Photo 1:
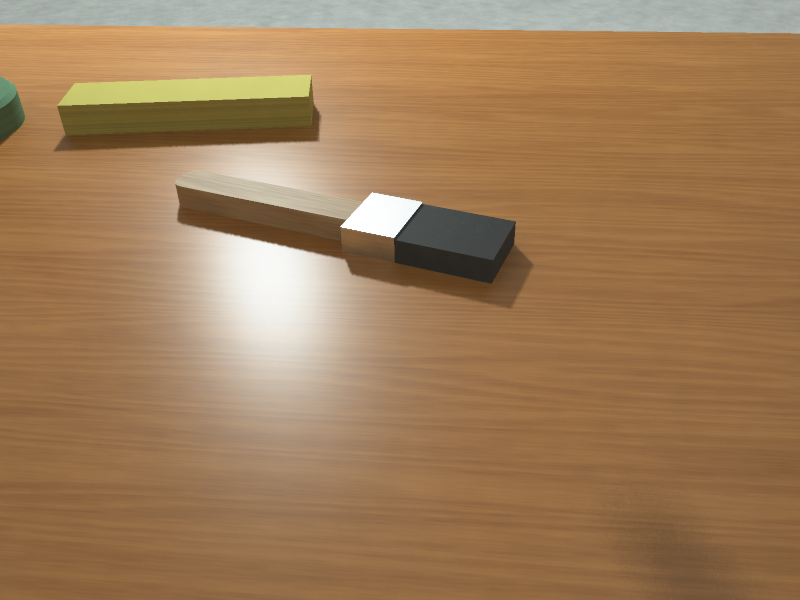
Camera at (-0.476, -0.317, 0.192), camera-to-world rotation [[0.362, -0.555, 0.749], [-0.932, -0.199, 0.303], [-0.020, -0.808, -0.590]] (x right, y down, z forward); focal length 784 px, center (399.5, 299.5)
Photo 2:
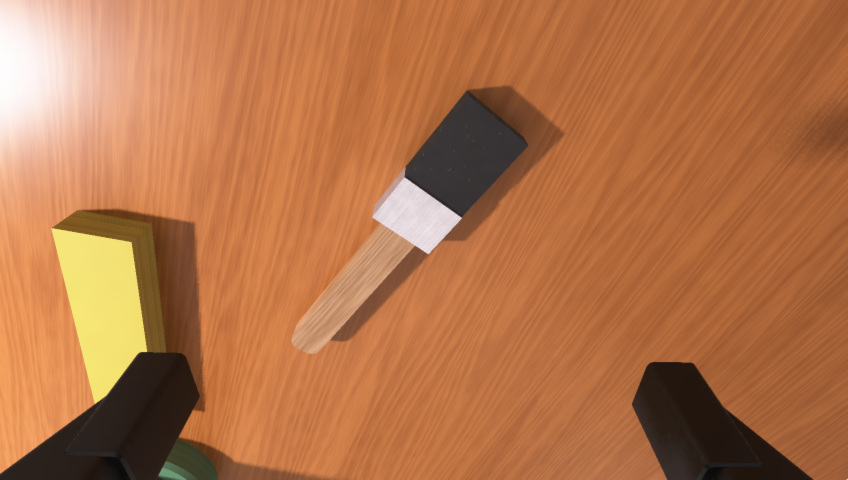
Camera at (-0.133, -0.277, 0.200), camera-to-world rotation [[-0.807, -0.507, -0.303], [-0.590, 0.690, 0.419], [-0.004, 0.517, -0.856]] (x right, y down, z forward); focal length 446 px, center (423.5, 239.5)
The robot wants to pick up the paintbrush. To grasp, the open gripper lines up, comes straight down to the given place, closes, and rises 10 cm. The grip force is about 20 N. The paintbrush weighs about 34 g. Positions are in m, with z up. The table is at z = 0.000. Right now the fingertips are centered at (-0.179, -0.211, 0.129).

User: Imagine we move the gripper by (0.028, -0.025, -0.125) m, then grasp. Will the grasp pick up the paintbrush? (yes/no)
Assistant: no

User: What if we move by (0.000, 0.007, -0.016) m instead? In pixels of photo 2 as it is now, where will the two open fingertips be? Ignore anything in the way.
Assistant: (211, 343) and (592, 351)

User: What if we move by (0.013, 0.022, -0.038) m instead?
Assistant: (181, 303) and (507, 309)

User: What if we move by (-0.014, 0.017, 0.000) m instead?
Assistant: (222, 436) and (621, 443)

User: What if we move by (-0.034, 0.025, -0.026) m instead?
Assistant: (300, 399) and (613, 405)
